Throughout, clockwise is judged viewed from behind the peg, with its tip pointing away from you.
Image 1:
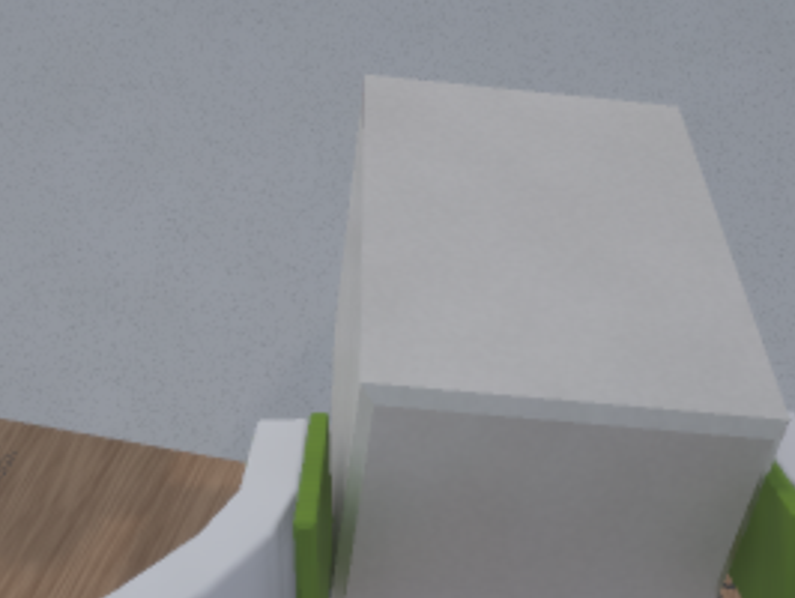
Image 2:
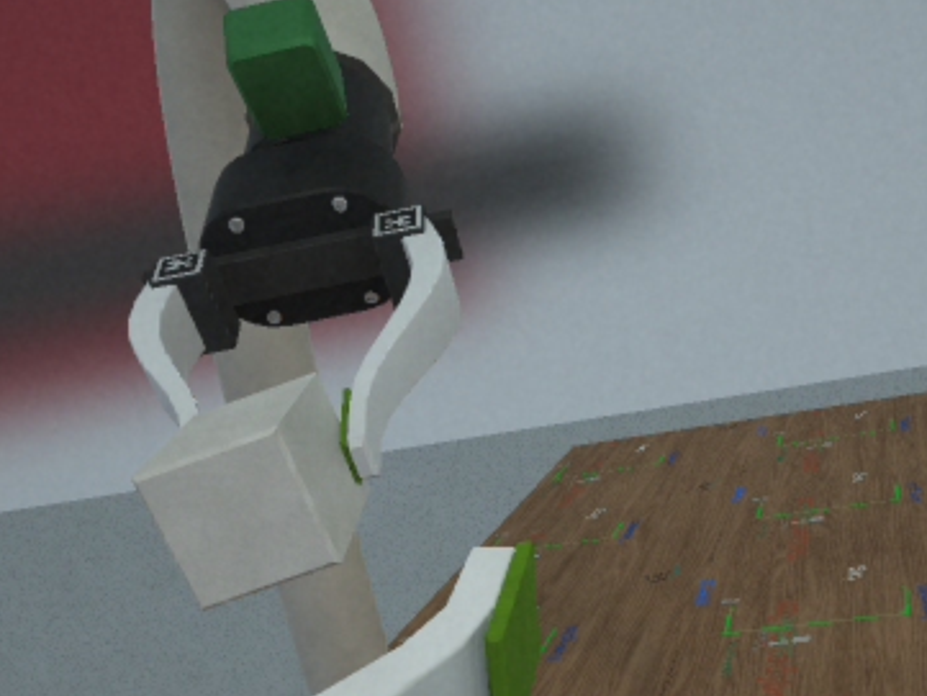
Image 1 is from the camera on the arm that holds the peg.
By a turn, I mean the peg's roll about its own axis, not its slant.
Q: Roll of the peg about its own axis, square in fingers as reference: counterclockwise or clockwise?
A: Clockwise
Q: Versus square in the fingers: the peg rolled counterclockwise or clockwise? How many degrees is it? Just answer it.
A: Clockwise, 8°
